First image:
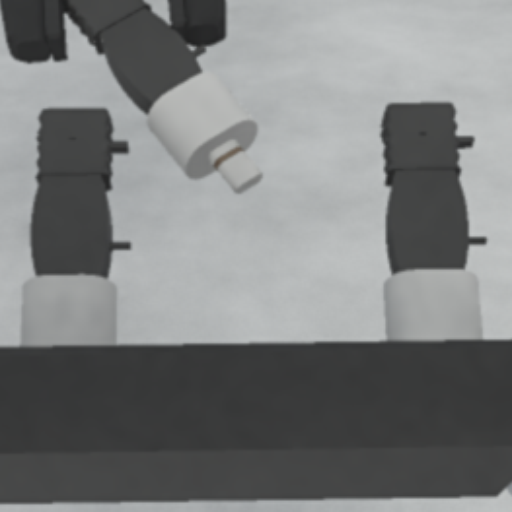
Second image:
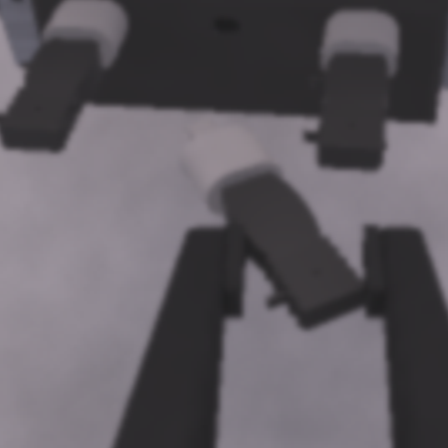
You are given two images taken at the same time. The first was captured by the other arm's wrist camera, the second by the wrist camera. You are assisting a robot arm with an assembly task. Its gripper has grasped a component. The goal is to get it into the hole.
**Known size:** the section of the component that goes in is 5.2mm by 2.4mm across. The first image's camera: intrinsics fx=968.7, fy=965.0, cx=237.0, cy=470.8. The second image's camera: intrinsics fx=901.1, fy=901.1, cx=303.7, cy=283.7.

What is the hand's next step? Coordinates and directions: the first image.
Tilt the component's tail end 34 deg right and 2 deg towards the camera, pivoting on its tip. Move the component 2.8 mm towards the camera. Then slide it straight in.
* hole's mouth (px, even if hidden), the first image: (251, 355)
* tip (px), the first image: (249, 183)
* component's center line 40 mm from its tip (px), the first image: (108, 11)
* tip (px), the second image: (198, 126)
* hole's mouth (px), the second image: (226, 25)
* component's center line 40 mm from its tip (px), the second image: (312, 278)
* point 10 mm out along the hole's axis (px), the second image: (217, 53)
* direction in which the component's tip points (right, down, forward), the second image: [-0.48, -0.65, 0.59]
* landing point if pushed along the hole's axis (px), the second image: (225, 39)
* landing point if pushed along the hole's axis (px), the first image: (252, 362)
